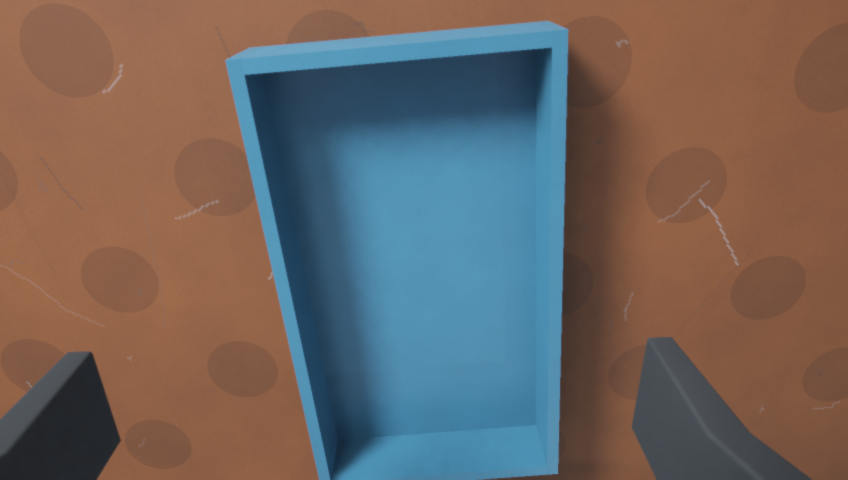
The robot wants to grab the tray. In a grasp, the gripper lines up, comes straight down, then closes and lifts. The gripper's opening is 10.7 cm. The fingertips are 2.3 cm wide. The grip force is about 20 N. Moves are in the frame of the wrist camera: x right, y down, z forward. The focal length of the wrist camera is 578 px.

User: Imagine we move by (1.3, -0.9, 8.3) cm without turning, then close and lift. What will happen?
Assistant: It's held firmly, and lifts cleanly.
